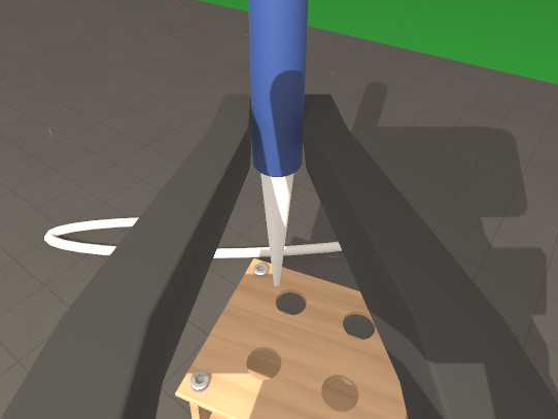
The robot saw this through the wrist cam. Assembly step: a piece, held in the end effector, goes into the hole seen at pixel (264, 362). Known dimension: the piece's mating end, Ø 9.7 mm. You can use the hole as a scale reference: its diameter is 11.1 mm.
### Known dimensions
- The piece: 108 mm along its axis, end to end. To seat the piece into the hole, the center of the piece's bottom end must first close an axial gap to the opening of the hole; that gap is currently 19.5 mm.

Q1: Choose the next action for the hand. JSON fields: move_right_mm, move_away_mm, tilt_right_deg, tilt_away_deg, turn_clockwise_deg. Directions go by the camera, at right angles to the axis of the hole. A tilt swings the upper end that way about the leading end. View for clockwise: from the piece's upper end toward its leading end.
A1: {"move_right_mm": -4.2, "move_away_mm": -14.6, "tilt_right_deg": 0, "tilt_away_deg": 0, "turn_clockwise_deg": 0}

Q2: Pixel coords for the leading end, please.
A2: [276, 283]

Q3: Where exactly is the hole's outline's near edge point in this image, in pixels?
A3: [263, 380]

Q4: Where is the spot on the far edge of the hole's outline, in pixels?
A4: [264, 346]

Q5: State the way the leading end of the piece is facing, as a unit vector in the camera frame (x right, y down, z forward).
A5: [0.00, 0.87, 0.50]

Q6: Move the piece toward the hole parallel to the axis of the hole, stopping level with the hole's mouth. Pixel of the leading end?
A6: [276, 322]
